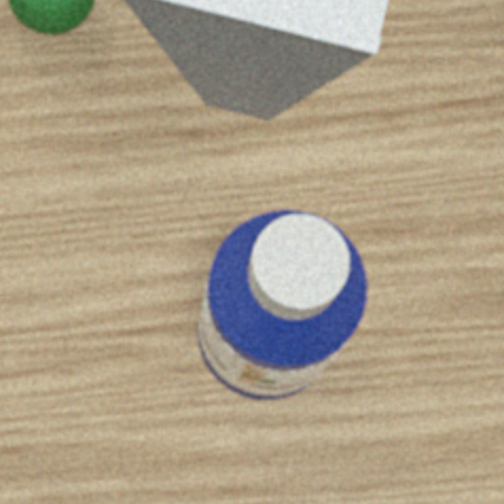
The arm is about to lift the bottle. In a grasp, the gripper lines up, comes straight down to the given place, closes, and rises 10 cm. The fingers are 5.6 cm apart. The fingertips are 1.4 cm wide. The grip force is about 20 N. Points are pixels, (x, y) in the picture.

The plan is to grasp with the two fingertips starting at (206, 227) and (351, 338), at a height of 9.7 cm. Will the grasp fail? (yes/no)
no
